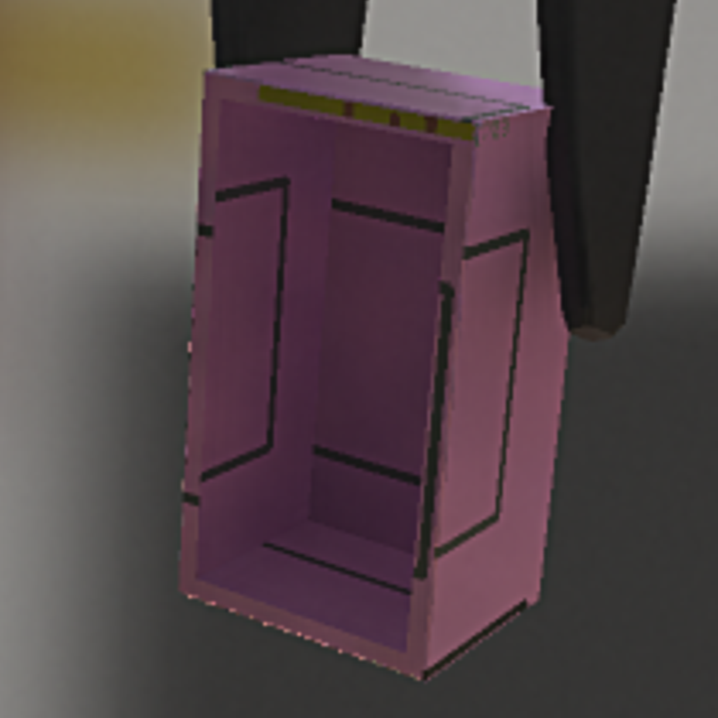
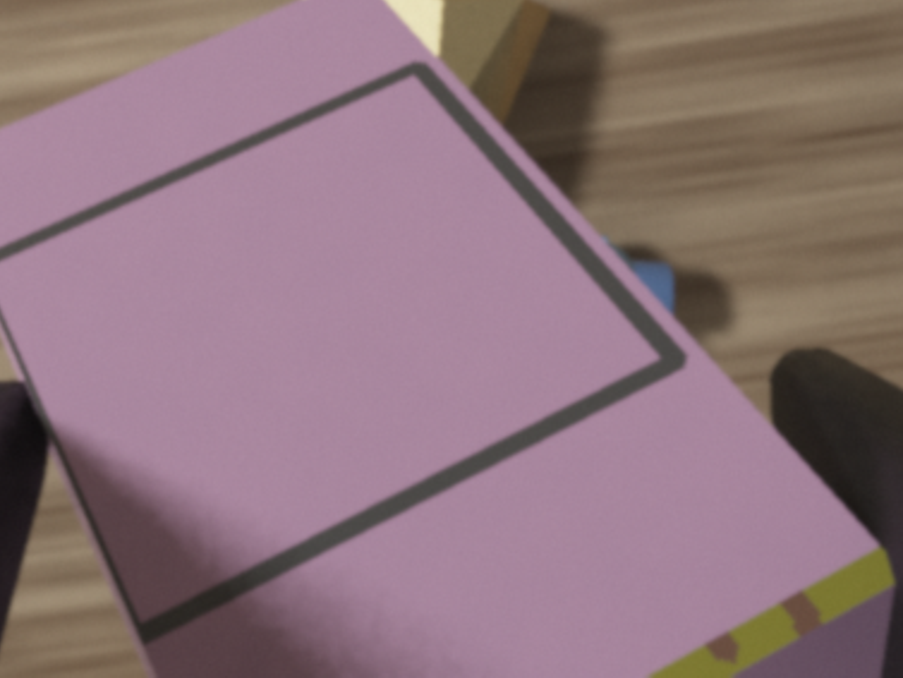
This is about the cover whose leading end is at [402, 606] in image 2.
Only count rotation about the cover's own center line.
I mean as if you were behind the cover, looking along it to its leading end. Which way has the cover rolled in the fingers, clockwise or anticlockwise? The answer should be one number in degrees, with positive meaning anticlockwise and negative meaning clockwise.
+25
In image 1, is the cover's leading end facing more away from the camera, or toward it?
Toward
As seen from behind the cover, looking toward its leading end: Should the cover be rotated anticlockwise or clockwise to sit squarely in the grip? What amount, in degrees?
25° clockwise
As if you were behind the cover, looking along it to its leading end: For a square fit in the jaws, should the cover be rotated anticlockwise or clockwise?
Clockwise
